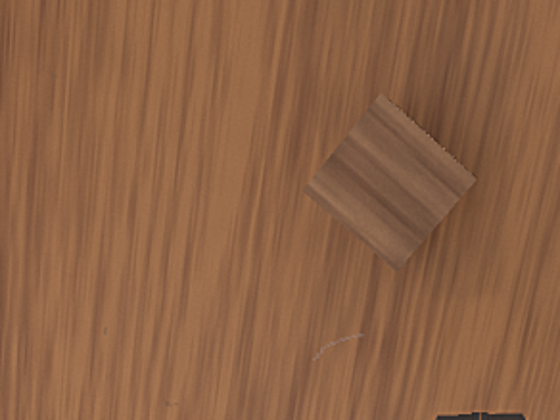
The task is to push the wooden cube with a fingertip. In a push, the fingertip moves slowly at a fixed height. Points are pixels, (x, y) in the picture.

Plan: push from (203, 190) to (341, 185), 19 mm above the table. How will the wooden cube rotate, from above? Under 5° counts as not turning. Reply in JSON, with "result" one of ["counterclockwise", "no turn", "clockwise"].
{"result": "no turn"}
